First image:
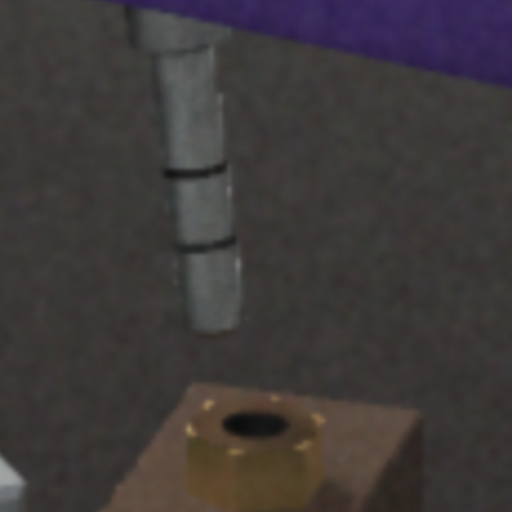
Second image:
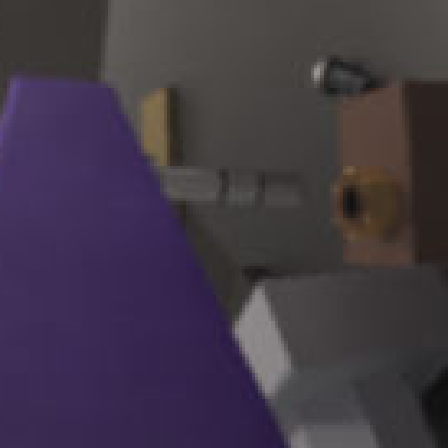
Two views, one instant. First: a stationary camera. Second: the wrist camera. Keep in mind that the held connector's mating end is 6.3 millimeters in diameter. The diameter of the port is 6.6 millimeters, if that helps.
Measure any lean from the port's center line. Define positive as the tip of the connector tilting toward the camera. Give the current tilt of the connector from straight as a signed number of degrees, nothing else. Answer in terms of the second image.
9
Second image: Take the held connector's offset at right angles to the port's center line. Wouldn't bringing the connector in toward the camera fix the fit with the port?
Yes
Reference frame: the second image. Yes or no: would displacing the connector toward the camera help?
Yes
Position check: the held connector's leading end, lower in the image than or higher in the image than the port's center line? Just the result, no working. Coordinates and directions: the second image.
higher
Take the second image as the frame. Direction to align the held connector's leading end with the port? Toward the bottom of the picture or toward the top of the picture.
down
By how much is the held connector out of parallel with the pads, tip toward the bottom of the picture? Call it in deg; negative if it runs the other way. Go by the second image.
0
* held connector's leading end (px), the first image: (215, 331)
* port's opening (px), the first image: (254, 425)
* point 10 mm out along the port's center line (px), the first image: (255, 332)
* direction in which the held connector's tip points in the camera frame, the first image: [0.14, 0.97, 0.22]
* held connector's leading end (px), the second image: (302, 190)
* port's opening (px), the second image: (350, 203)
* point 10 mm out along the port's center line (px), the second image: (307, 205)
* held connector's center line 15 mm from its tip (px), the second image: (229, 186)
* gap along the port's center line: 8.1 mm
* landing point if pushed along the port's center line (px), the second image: (336, 189)
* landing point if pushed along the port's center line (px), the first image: (215, 406)
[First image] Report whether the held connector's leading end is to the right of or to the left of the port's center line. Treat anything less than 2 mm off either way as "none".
left
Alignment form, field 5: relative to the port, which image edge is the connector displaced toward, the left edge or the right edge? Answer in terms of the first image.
Left edge
